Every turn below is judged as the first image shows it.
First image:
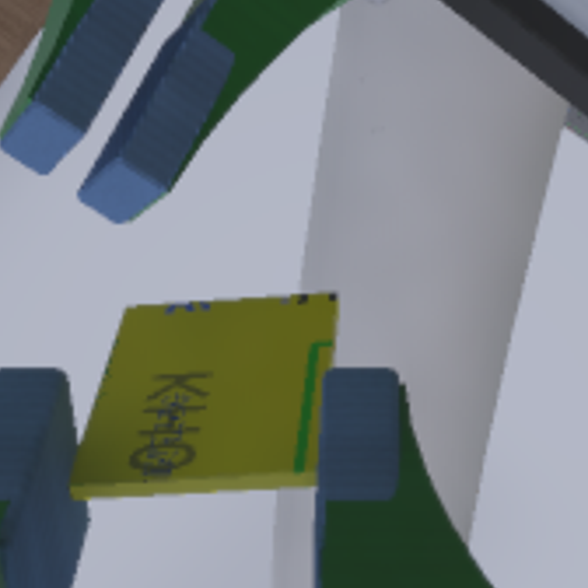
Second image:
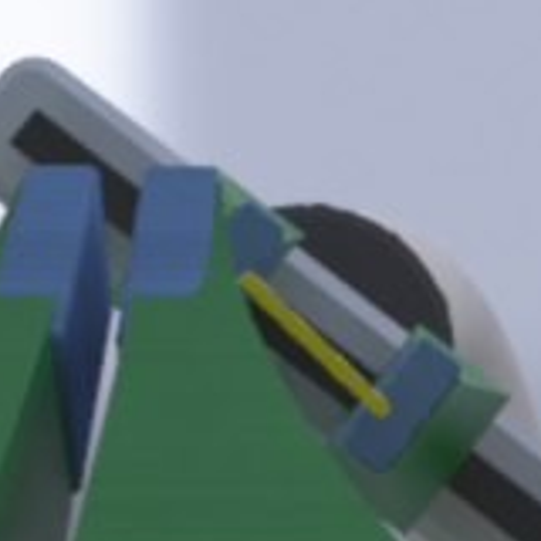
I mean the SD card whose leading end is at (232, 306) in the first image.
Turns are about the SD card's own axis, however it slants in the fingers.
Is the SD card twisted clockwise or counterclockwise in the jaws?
counterclockwise

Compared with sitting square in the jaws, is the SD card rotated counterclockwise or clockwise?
counterclockwise
